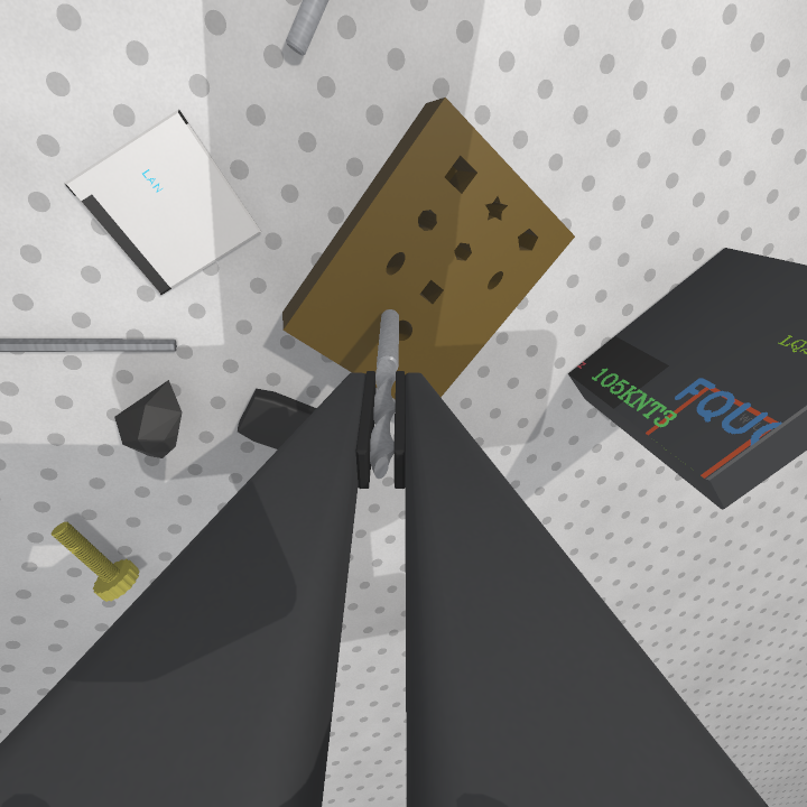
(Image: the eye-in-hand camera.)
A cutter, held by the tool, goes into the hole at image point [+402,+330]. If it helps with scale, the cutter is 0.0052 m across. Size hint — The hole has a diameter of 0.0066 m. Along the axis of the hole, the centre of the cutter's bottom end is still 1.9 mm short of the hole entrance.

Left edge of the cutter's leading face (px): [383, 317]
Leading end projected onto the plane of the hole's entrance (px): [388, 315]
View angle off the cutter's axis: 23°
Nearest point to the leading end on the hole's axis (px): [403, 332]
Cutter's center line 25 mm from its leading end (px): [387, 357]
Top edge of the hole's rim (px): [402, 320]
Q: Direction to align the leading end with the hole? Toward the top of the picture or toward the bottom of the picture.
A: Down
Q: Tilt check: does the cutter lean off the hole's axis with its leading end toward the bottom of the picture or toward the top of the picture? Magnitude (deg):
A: 5° up
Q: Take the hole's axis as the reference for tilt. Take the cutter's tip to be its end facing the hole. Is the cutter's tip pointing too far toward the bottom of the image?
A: No
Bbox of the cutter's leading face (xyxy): [383, 310, 397, 323]
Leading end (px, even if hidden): [390, 317]
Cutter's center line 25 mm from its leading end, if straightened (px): [411, 348]
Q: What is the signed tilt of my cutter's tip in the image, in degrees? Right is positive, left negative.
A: 13°
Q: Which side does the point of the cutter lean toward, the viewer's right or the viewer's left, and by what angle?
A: The viewer's right, 13°
